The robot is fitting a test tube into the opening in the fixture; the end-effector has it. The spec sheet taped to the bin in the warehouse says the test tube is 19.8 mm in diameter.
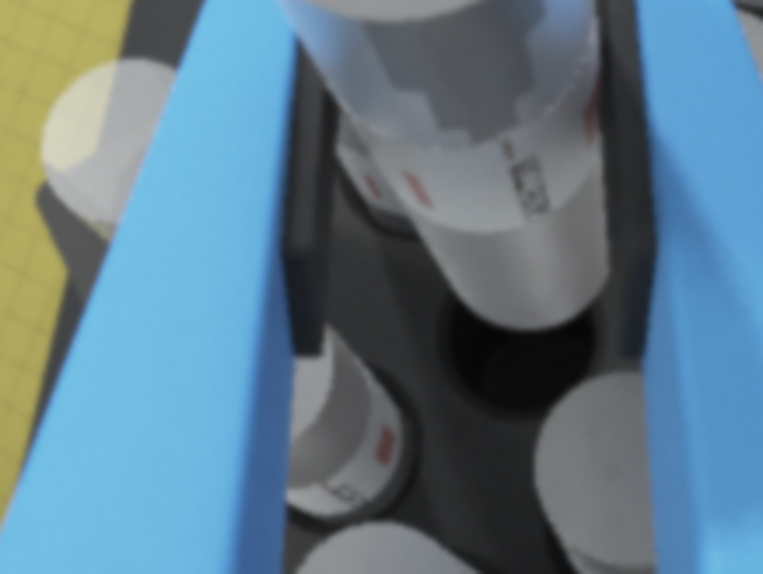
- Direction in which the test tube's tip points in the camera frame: [0.09, 0.33, 0.94]
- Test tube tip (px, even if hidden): (528,242)
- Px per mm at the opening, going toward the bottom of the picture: 7.0
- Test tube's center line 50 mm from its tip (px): (493,138)
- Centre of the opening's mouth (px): (521,334)
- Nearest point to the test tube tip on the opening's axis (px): (487,238)

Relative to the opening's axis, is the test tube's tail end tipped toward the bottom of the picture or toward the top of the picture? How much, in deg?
Down, 3.0 degrees

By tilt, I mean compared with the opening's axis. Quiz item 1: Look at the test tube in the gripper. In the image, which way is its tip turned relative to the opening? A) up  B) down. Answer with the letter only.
A
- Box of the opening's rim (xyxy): [447, 260, 595, 409]
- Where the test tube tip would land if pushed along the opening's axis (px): (553,338)

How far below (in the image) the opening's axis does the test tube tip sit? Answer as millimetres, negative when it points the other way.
0.7

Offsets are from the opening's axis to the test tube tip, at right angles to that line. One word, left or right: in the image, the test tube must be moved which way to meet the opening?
left

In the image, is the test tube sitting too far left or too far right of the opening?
Right
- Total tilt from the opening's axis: 3.0 degrees
